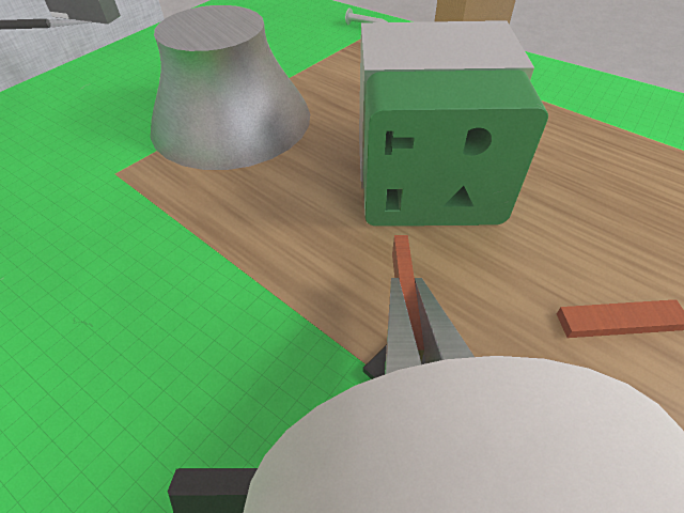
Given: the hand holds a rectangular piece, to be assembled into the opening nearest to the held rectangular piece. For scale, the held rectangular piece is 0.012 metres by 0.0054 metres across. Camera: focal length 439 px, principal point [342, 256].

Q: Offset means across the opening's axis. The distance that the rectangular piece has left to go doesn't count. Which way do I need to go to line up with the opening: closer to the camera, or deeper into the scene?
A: Deeper into the scene.
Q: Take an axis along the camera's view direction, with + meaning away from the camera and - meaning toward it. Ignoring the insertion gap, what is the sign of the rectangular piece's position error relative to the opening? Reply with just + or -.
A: -
